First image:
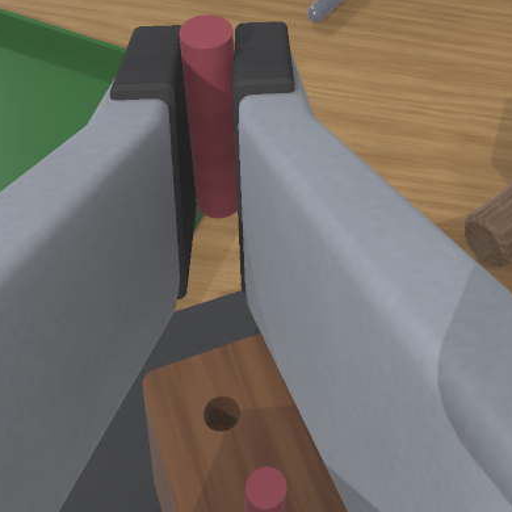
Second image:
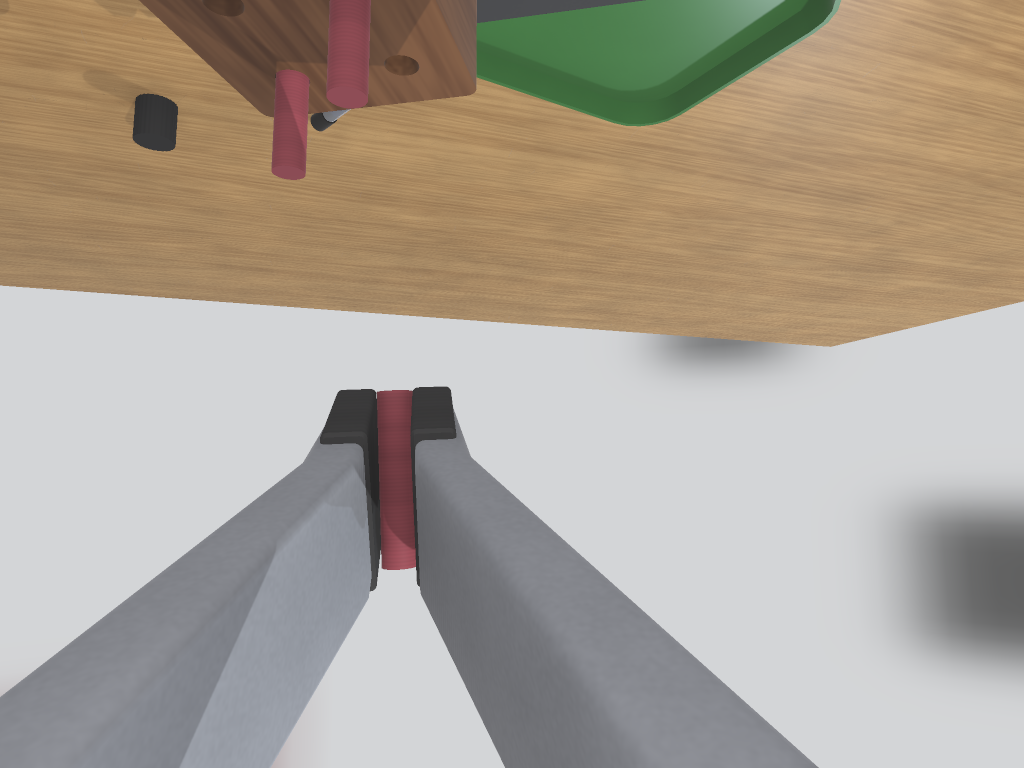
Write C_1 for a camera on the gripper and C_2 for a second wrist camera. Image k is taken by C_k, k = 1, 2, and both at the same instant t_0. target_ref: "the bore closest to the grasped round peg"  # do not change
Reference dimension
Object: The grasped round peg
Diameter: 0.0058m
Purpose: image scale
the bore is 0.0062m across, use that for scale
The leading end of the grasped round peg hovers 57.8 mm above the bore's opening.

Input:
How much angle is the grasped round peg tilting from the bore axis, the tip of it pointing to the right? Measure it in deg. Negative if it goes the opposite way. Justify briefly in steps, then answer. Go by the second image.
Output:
Tip at (394, 391)
20 mm back along its center line: (398, 514)
If it were straight, that would be at (392, 514)
The difference has a component of 6.3 px to the right
At about 6.26 px/mm, that's 6.3 / 6.26 = 1.0 mm
Its tail end leans asin(1.0 / 20) = 3° that way, so its tip points to the left
Answer: -3
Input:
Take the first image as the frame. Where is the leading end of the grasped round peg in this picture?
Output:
(219, 200)
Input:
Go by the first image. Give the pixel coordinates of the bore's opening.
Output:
(221, 413)
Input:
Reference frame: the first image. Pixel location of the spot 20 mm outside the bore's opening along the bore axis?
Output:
(221, 352)
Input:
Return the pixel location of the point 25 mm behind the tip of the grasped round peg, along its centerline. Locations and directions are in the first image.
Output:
(208, 54)
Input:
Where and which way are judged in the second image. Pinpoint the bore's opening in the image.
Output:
(401, 65)
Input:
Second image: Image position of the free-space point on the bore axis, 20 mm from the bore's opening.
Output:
(399, 173)
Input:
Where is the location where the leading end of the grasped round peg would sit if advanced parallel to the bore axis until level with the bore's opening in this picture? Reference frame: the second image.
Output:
(401, 66)
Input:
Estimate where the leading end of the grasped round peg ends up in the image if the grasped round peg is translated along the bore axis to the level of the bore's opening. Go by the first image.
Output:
(221, 413)
